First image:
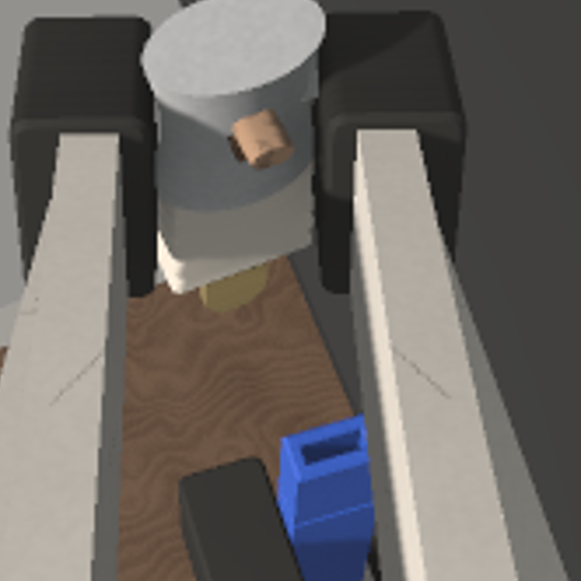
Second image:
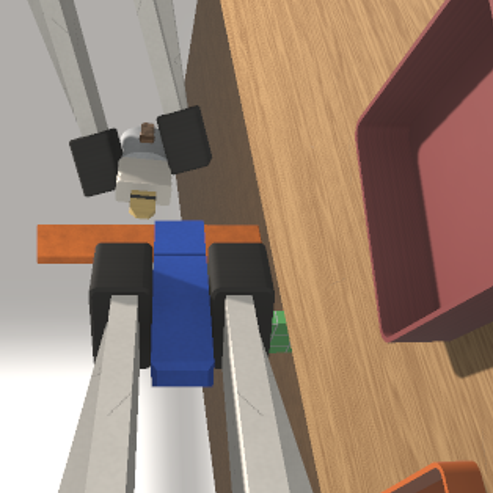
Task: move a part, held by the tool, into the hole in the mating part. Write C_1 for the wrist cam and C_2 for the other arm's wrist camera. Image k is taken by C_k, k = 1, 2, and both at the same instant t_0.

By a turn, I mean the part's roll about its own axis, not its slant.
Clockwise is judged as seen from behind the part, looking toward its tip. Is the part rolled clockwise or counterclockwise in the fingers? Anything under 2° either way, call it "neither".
Counterclockwise
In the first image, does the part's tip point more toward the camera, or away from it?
Away
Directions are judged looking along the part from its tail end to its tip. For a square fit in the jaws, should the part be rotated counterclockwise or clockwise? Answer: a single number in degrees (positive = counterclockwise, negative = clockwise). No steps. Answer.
-22
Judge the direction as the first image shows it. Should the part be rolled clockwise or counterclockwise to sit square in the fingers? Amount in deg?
Clockwise, 22°
